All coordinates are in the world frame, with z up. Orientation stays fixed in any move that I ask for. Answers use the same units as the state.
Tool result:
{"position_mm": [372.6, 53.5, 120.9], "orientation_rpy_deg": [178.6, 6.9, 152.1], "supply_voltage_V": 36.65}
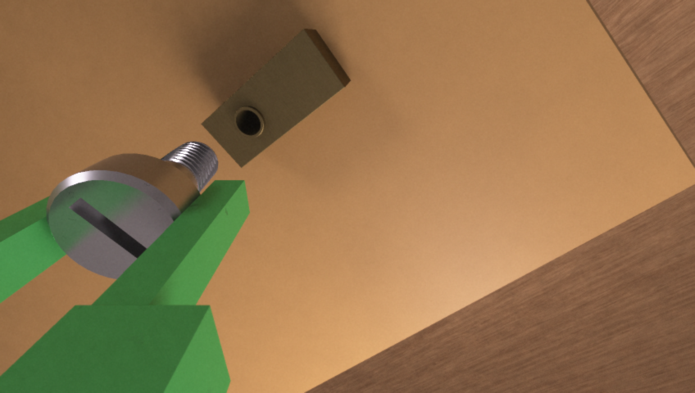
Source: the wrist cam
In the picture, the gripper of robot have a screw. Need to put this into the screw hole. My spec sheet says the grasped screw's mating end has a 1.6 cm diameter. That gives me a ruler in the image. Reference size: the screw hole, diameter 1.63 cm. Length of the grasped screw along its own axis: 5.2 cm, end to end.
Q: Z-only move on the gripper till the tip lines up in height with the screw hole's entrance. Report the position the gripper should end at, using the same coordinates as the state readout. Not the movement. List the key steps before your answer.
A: Now at [372.6, 53.5, 120.9]
Move by [0.0, 0.0, -81.4]
x: 372.6 + 0.0 = 372.6
y: 53.5 + 0.0 = 53.5
z: 120.9 - 81.4 = 39.5
Final answer: [372.6, 53.5, 39.5]

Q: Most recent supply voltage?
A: 36.65 V

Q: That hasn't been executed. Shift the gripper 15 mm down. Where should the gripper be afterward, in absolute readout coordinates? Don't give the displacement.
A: [372.6, 53.5, 105.9]
